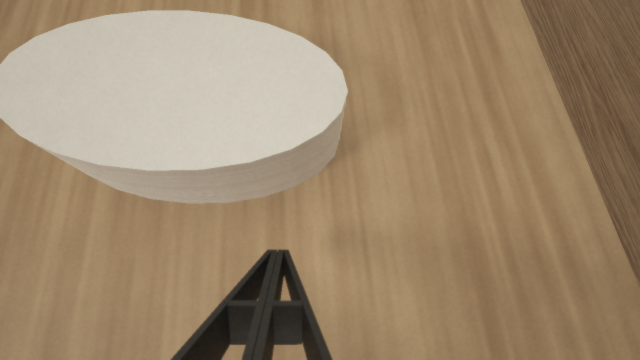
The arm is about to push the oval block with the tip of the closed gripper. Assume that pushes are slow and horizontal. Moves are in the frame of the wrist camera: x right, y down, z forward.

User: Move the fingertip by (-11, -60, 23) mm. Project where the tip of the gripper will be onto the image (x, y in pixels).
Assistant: (256, 84)

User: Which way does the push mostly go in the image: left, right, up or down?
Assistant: up

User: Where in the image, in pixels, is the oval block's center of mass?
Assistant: (189, 110)

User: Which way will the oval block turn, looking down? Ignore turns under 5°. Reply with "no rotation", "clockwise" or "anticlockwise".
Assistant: anticlockwise
